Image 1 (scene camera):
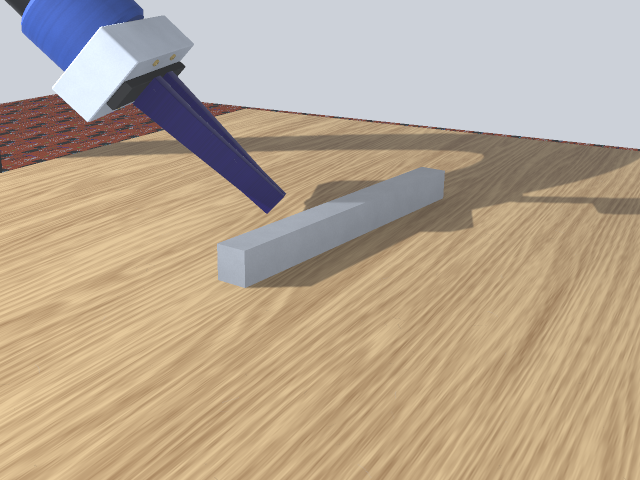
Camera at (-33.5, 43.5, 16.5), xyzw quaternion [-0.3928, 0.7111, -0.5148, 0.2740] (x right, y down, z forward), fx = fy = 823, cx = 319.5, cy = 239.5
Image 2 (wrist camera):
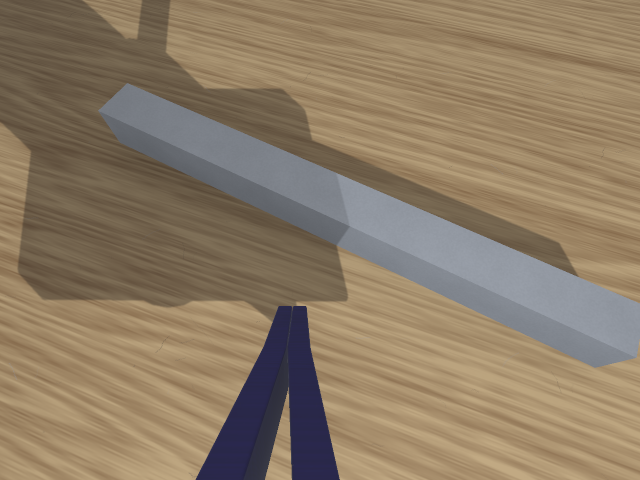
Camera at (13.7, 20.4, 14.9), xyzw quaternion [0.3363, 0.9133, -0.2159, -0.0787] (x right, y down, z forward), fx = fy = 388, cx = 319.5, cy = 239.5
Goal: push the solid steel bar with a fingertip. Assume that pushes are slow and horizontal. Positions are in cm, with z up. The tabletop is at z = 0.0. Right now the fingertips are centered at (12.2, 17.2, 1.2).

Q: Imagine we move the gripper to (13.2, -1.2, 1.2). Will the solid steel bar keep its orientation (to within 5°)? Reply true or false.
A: true
